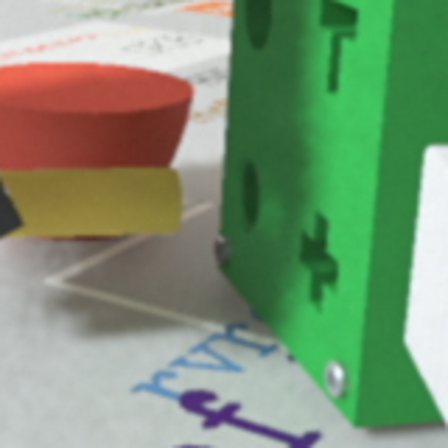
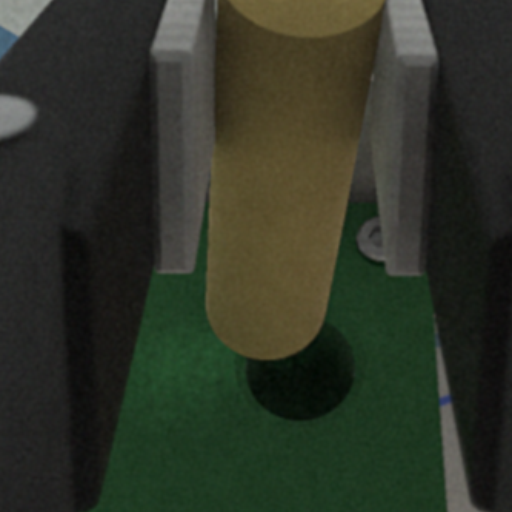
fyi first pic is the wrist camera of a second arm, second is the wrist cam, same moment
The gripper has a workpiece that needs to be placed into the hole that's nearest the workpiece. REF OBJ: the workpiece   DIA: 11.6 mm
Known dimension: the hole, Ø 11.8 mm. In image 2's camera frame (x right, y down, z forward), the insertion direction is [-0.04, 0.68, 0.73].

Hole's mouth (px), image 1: [246, 194]
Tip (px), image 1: [175, 200]
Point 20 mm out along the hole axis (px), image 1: [139, 199]
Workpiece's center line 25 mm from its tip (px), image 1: [33, 203]
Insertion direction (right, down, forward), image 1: [0.97, -0.03, 0.24]
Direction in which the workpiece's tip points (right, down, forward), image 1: [0.98, -0.02, 0.18]
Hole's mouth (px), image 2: [300, 361]
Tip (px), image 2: [266, 302]
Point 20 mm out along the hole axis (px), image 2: [304, 267]
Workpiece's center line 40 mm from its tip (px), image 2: [297, 32]
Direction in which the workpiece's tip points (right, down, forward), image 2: [-0.11, 0.68, 0.73]
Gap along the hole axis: 14.5 mm
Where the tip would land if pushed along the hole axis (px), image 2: [267, 368]
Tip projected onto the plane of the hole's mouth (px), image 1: [253, 196]
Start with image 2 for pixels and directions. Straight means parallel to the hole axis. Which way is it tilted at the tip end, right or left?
left
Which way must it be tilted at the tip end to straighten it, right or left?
right
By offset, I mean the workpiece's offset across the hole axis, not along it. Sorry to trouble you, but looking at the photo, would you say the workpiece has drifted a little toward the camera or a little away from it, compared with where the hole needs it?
toward
